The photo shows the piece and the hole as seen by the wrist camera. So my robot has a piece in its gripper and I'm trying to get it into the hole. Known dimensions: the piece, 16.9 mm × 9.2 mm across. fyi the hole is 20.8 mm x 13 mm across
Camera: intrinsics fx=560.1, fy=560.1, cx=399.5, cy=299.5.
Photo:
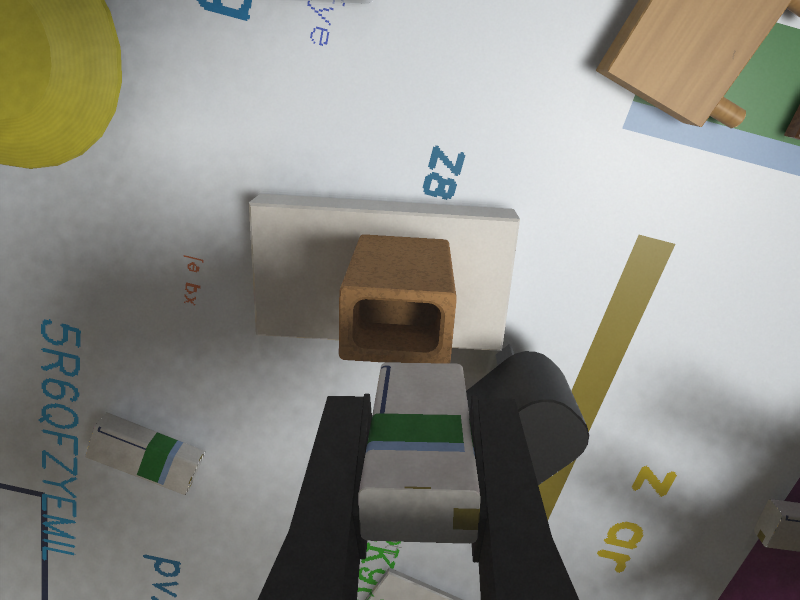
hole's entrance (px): [396, 328]
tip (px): [421, 382]
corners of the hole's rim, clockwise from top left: [352, 299], [442, 305], [437, 355], [351, 349]
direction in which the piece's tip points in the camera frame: [0.05, -0.33, 0.94]
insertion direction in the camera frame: [0.04, -0.39, 0.92]
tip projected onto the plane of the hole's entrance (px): [421, 341]
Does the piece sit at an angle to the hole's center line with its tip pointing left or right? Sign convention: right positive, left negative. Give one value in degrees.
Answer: 0
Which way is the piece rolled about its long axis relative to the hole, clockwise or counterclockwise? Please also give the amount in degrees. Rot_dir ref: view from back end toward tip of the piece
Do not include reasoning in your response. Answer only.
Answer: counterclockwise, 3°
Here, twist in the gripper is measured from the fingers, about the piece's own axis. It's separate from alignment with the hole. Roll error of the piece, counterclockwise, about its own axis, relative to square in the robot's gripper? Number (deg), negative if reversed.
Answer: 0
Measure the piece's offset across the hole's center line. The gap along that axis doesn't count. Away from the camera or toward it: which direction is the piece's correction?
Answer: Toward the camera.
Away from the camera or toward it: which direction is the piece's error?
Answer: Away from the camera.
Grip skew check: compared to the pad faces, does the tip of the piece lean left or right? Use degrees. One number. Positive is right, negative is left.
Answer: 0
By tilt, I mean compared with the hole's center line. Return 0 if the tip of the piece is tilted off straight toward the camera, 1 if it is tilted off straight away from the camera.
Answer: 1
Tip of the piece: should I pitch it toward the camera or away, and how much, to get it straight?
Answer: Toward, 3°
